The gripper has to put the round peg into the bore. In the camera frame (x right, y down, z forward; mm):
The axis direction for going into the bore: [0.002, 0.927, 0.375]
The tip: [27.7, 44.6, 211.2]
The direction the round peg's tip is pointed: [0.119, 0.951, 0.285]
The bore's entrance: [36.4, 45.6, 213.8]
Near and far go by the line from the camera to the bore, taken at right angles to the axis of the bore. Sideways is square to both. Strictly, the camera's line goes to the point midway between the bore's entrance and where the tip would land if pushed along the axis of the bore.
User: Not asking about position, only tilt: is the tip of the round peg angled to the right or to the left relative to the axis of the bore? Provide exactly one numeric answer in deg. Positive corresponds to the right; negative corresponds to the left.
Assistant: 8

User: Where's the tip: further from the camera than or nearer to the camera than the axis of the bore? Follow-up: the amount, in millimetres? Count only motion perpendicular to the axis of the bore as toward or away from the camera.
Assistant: nearer, 4 mm

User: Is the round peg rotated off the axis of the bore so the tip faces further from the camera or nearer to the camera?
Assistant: nearer

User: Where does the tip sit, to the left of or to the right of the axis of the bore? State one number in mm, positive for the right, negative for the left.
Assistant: -8
